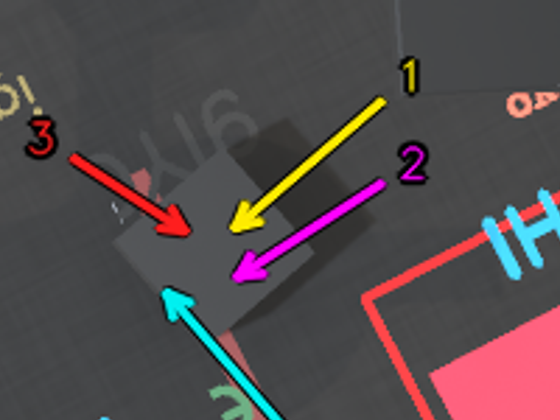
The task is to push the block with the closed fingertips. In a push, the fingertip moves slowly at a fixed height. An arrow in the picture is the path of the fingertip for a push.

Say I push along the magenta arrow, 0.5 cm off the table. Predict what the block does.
It slides, and turns clockwise by about 45° (seen from above).
